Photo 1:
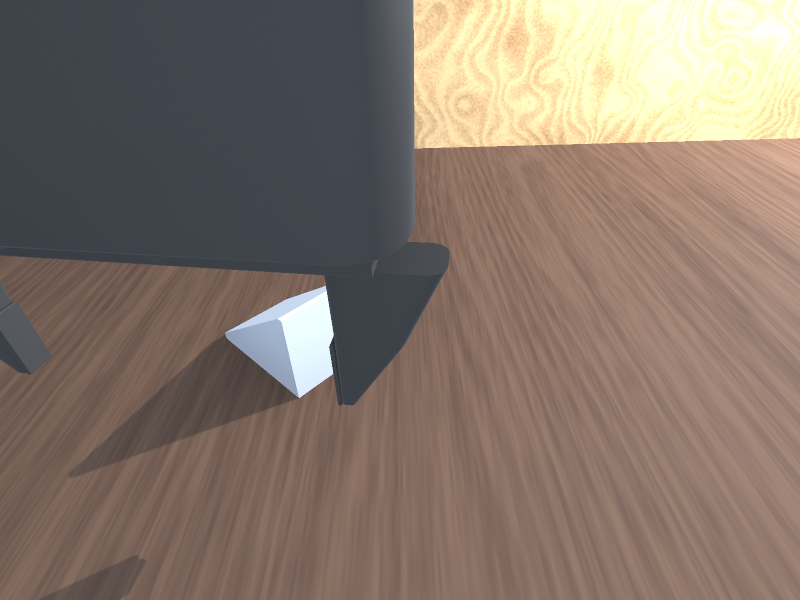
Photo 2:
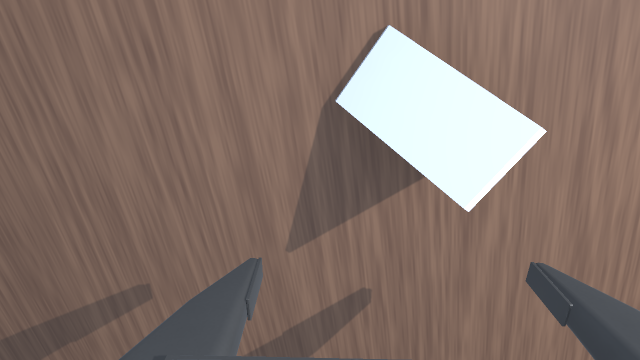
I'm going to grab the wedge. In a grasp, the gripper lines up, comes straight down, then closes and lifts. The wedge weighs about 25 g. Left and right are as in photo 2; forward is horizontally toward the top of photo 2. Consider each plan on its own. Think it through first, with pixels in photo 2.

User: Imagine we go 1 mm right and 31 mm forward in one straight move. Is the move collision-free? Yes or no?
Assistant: Path of the gripper's tip: [394, 269] to [404, 183]
Height above the table: 31 mm to 31 mm
Nothing is in the way.
Answer: Yes

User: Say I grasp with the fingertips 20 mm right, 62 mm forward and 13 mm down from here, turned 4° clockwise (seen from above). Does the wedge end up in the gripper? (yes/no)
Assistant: Open fingertips: [322, 59] and [614, 84]
Their height above the table: 18 mm
Way in: clear.
The fingers overlap it by 5 mm from their tips.
They meet a corner or a slope.
That's too steep for friction to hold.
Answer: no

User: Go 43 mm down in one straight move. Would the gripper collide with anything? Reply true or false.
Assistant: Path of the gripper's tip: [394, 269] to [377, 209]
Height above the table: 31 mm to -12 mm
After 31 mm, a finger hits the table at [487, 232].
Answer: true

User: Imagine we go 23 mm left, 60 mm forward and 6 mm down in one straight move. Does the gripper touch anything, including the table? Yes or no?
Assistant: Path of the gripper's tip: [394, 269] to [325, 80]
Height above the table: 31 mm to 25 mm
After 38 mm, a finger hits the wedge at [516, 162].
Answer: Yes
